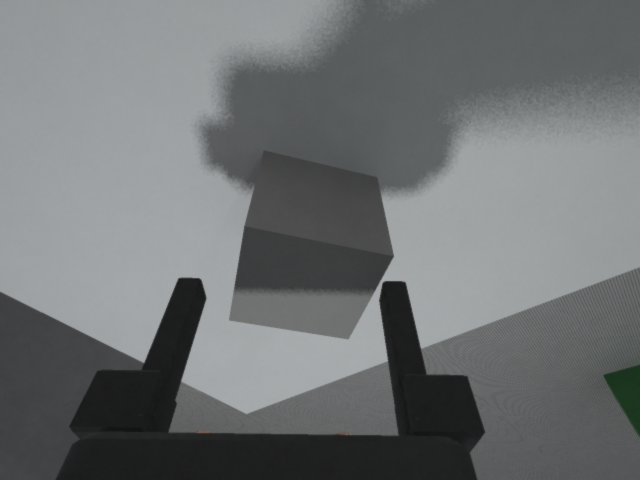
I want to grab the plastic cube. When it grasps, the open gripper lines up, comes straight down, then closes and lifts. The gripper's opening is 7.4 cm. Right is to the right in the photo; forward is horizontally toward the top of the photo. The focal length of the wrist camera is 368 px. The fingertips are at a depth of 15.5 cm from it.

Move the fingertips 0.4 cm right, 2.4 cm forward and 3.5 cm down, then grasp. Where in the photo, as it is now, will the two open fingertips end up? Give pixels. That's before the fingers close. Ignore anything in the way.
(221, 192) and (386, 195)

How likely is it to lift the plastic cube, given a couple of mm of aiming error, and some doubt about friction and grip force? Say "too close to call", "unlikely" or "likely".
unlikely
